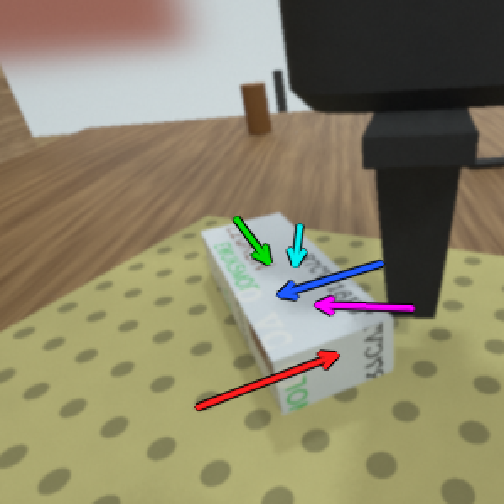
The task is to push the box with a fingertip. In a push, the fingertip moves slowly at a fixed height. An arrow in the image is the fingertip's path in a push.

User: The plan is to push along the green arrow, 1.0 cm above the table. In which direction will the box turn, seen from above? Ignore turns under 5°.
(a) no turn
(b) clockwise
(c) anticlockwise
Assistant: a
